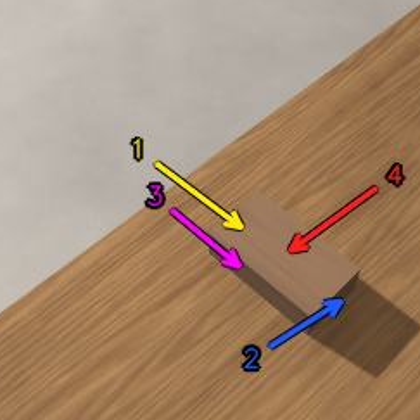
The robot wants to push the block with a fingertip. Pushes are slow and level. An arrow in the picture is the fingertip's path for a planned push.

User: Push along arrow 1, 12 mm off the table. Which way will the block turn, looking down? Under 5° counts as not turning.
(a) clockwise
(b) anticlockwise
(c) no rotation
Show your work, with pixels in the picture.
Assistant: The push goes from (157, 164) to (240, 226).
In the picture, it goes mostly right.
The center of mass is at (281, 260). Projected to the push's height, it's at (282, 256).
The push's line passes through the center of mass.
Pushing right, through the center of mass, slides it with almost no turn.
Answer: c
